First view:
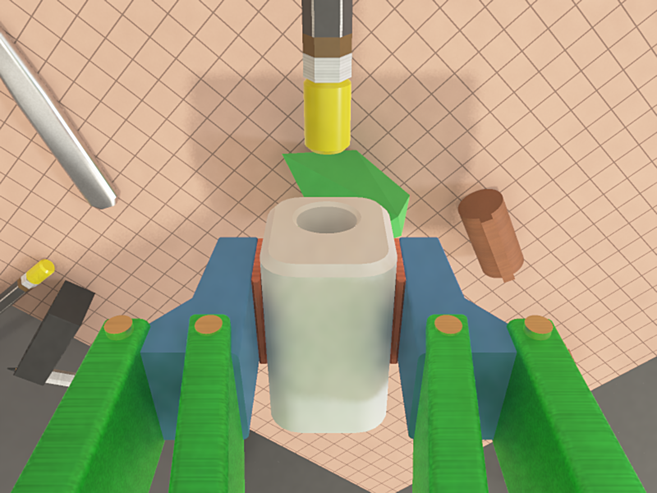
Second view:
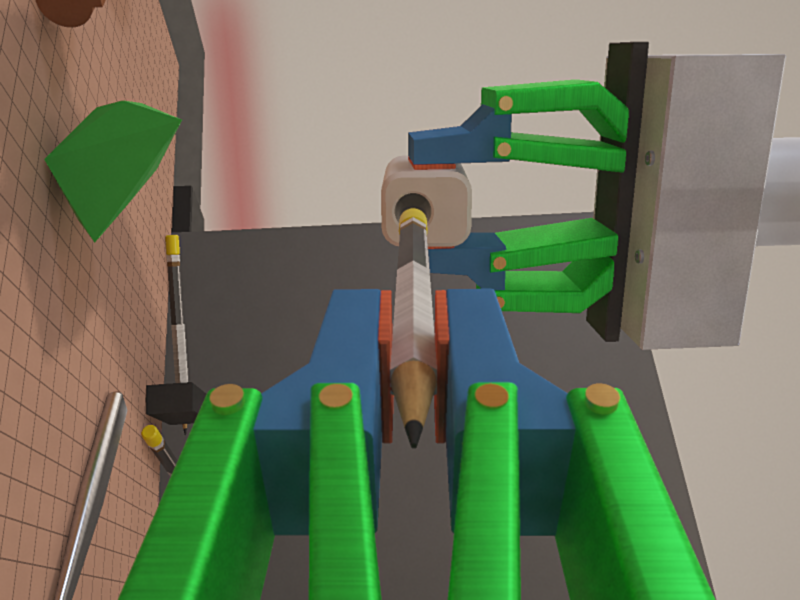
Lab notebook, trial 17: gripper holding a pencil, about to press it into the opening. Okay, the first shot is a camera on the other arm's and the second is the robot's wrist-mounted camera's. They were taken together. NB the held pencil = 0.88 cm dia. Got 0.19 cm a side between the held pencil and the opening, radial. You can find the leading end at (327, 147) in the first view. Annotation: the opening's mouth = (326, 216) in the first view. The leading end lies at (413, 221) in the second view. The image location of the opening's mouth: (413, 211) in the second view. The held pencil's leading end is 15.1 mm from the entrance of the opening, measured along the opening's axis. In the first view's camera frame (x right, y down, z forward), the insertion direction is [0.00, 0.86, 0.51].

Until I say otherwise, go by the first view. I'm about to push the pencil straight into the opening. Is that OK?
Yes. It's lined up and straight, so push it straight in.
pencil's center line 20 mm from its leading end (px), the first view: (327, 41)
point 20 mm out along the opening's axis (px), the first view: (326, 123)
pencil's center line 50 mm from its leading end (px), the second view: (413, 265)
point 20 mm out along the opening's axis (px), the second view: (413, 225)
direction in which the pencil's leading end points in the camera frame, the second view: [0.02, -0.33, 0.94]
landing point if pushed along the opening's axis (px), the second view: (413, 211)
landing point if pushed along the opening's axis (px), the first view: (327, 216)
